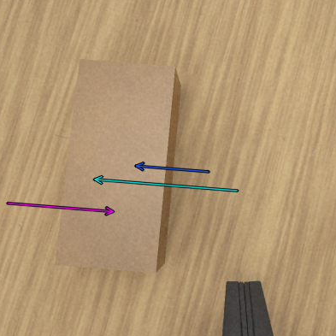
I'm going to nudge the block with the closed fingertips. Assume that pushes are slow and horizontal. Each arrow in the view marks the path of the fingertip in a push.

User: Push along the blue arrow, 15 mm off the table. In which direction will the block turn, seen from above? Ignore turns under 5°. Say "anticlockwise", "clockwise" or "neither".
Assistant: neither
